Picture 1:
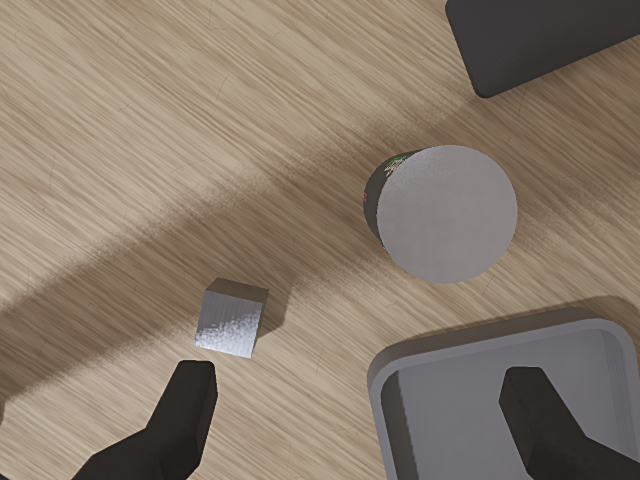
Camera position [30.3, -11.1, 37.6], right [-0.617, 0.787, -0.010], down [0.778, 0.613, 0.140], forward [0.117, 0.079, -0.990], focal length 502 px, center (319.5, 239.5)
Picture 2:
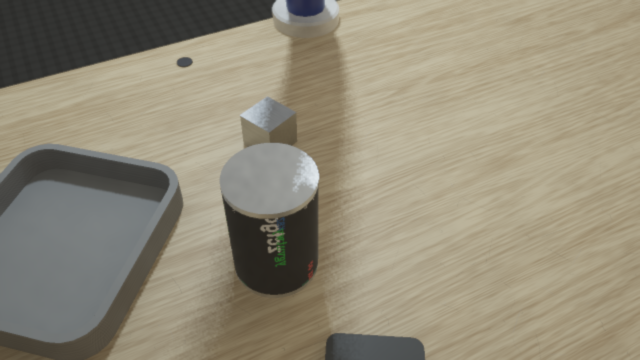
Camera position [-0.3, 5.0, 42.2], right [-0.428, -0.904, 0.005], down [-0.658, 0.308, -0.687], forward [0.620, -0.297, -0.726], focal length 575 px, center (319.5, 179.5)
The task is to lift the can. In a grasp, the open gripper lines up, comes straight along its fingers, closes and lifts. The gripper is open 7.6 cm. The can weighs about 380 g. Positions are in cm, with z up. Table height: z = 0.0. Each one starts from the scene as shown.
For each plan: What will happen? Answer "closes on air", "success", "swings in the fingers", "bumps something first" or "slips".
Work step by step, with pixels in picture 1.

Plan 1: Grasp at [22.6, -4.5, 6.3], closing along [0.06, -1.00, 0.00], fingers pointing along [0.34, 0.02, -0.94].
Open fingertips: [438, 100] and [537, 172]
Their height above the table: 6.3 cm
Way in: clear.
Between the pads: nothing. They close 1.3 cm to the side of it.
Answer: closes on air

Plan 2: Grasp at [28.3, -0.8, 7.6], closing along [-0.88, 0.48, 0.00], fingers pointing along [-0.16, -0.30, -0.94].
Open fingertips: [421, 274] and [540, 225]
Their height above the table: 7.6 cm
Way in: a finger hits the can at [420, 272].
Answer: bumps something first
